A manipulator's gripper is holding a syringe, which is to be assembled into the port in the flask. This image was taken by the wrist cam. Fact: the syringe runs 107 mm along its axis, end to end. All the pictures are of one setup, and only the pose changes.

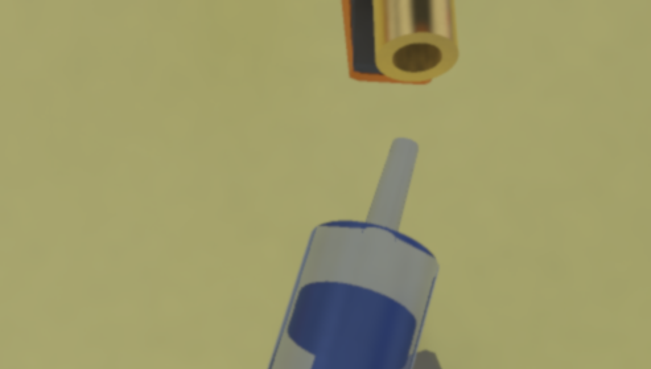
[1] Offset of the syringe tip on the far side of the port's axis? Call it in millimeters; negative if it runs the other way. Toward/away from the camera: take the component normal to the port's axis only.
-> +2

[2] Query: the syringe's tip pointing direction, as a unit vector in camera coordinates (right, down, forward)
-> [0.29, -0.89, 0.34]

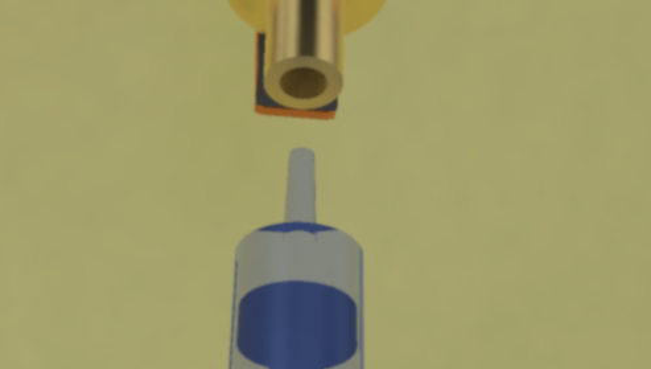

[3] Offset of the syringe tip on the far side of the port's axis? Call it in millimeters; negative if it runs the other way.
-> +5

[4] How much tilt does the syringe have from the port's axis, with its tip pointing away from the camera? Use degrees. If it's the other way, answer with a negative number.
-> 0

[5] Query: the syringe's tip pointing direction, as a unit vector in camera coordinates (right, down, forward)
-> [0.04, -0.88, 0.47]

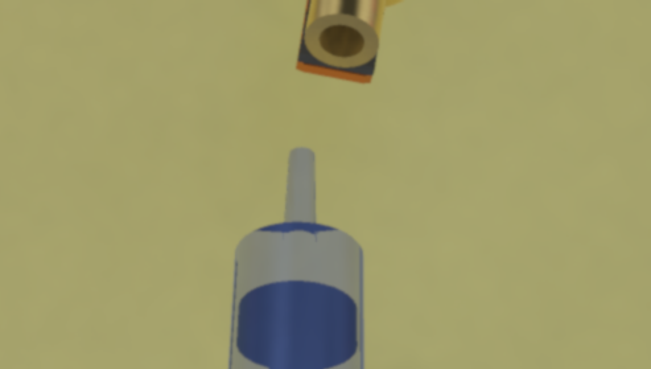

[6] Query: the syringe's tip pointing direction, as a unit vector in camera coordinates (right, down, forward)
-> [0.04, -0.88, 0.47]

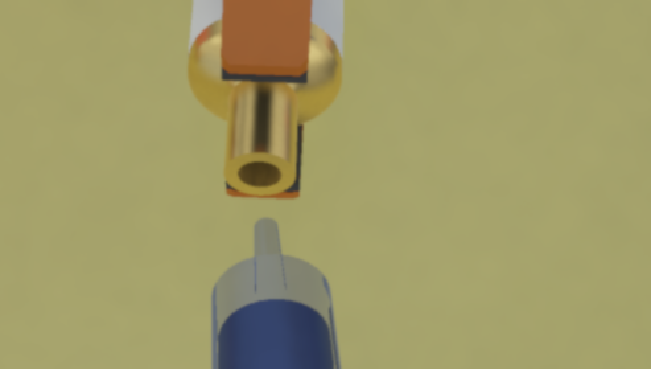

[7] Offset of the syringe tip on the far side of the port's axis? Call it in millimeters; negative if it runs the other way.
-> +1

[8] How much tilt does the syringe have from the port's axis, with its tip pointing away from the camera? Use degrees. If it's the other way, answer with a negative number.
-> +18

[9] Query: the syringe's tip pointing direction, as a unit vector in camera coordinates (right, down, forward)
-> [-0.04, -0.68, 0.73]
